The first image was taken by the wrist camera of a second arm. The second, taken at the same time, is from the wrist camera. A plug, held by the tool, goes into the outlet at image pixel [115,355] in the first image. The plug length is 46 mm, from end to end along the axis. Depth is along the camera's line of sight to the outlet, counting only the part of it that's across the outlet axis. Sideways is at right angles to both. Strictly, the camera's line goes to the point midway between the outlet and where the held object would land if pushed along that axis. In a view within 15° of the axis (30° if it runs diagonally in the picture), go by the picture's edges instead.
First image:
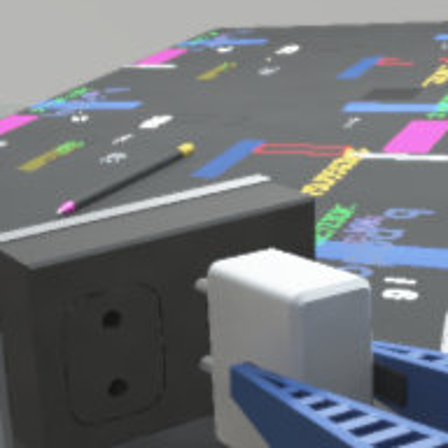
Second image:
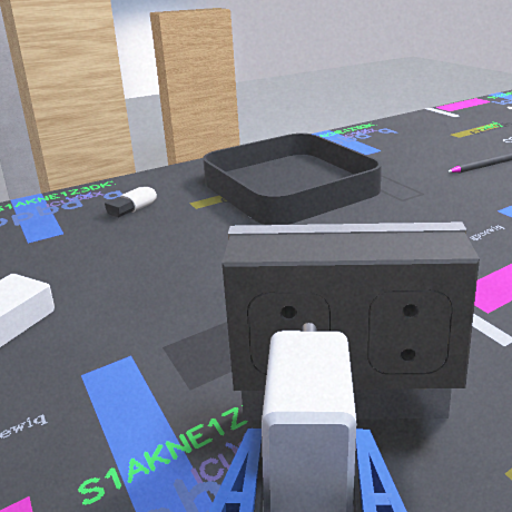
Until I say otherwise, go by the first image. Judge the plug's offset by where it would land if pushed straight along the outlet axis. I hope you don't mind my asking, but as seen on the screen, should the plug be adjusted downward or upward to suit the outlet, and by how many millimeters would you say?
Downward, 17.1 mm

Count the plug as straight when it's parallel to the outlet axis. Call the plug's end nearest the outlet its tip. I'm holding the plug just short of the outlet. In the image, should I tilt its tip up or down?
Up

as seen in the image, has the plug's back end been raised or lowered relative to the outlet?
it's been raised.
